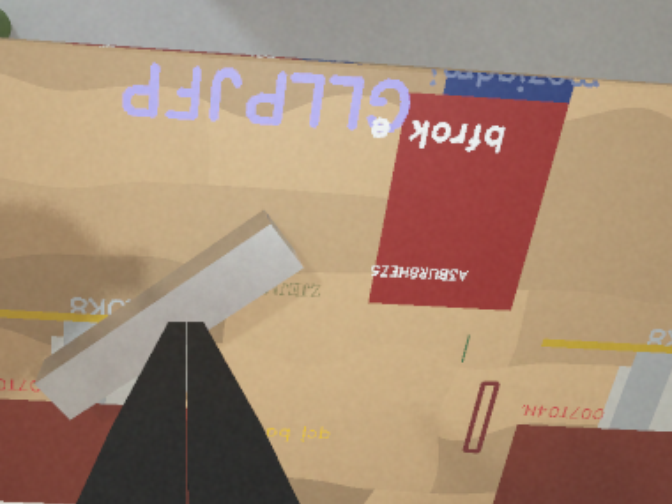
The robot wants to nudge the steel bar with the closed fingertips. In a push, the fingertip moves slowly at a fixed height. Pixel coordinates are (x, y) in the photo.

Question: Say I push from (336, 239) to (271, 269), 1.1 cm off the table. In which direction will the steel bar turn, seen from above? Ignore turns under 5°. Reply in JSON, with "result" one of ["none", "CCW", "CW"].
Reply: {"result": "none"}
